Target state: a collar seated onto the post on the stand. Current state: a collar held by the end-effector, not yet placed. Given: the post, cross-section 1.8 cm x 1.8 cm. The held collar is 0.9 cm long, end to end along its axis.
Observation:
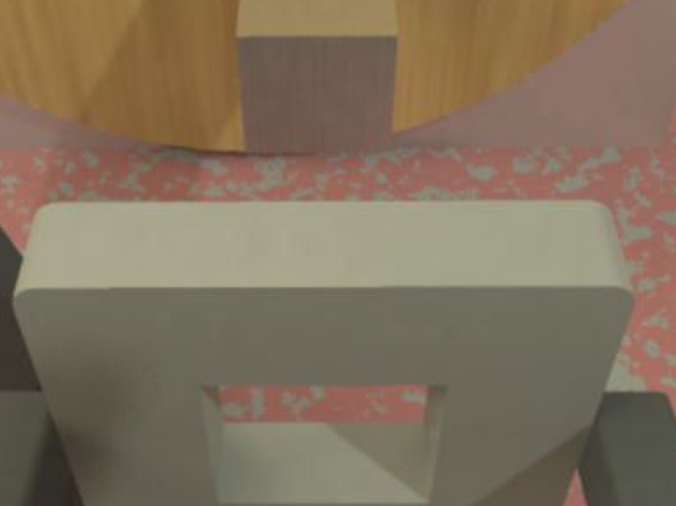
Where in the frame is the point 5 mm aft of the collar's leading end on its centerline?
(323, 413)
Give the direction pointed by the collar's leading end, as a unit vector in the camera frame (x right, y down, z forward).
[0.00, -0.72, 0.70]
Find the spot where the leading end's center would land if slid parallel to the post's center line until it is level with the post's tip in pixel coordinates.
(322, 98)
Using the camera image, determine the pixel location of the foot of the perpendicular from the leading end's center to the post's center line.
(316, 365)
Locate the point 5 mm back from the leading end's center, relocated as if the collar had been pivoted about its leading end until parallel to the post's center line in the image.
(322, 413)
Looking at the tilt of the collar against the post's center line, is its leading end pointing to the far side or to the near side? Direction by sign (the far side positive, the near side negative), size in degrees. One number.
0
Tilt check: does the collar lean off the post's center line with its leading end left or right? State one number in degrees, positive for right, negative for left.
0
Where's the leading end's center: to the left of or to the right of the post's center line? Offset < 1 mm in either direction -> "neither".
neither
